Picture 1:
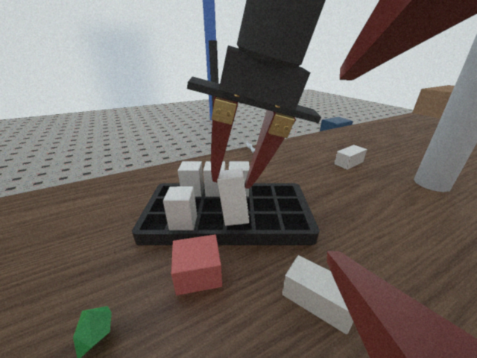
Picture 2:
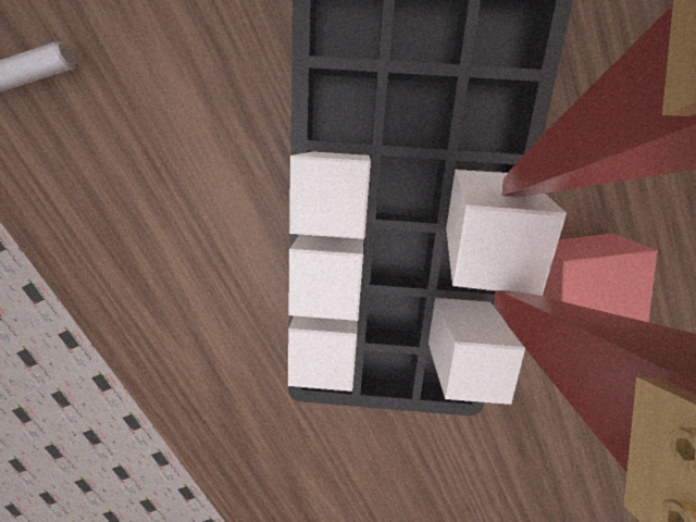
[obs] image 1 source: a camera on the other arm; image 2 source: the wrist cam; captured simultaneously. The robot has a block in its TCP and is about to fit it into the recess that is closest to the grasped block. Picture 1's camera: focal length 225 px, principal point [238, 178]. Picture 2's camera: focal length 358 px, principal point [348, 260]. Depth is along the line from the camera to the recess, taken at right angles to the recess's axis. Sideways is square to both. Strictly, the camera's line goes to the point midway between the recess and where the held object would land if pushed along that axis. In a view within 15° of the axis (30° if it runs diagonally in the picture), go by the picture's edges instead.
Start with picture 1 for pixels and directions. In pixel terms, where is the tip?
[237, 218]

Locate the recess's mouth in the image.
[239, 221]

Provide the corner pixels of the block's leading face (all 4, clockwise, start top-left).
[226, 214], [247, 211], [248, 223], [226, 225]

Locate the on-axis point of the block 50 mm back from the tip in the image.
[231, 177]

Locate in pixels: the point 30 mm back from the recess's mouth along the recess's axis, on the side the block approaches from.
[239, 200]

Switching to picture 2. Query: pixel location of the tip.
[482, 202]

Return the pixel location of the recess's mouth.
[483, 195]

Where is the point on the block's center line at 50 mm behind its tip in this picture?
[502, 246]

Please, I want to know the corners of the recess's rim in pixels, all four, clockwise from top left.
[456, 160], [522, 164], [508, 228], [446, 224]

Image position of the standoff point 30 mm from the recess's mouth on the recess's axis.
[509, 207]

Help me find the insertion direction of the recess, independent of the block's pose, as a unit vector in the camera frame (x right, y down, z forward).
[0.05, -0.31, 0.95]

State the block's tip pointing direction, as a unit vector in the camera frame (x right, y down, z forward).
[0.20, -0.41, 0.89]

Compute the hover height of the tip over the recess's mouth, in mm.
4 mm

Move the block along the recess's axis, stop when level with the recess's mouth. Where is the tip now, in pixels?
[479, 201]

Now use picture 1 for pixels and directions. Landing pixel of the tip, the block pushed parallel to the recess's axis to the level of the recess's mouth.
[237, 220]

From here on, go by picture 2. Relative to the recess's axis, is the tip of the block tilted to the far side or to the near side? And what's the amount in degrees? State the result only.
Far side, 6°

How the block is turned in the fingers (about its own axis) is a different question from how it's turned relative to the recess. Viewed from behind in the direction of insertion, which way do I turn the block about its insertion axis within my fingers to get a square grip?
Anticlockwise

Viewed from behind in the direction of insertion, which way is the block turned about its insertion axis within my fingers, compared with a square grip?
Clockwise

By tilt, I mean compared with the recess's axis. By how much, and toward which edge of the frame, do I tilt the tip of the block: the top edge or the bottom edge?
10° toward the bottom edge

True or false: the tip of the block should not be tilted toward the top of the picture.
True

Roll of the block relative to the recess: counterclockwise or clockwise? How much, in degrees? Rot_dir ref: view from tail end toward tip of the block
Counterclockwise, 1°

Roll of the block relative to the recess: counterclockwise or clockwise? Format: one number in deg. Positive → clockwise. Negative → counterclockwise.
-1

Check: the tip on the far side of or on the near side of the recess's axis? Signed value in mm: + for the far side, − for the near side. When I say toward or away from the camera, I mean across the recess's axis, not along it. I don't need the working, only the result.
0

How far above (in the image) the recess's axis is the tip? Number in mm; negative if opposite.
-3

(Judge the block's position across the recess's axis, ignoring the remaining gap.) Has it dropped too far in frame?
Yes

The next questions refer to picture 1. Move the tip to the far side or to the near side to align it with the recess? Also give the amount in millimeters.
Near side, 1 mm
